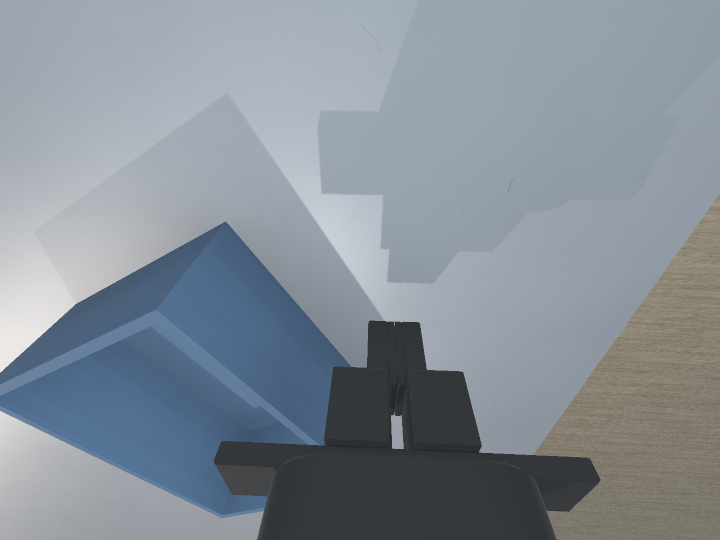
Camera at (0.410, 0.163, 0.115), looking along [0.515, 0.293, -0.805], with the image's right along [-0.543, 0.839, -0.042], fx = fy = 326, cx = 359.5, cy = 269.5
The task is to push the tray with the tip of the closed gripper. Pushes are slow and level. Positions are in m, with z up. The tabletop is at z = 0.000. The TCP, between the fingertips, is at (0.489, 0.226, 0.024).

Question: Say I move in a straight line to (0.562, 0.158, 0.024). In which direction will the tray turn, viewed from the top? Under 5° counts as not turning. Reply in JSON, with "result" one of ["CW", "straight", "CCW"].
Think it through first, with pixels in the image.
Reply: The push goes from (392, 337) to (178, 367).
In the image, it goes mostly left.
The center of mass is at (228, 384). Projected to the push's height, it's at (224, 393).
The push's line passes above the center of mass.
Pushing left, above the center of mass, turns it counterclockwise.
Answer: {"result": "CCW"}
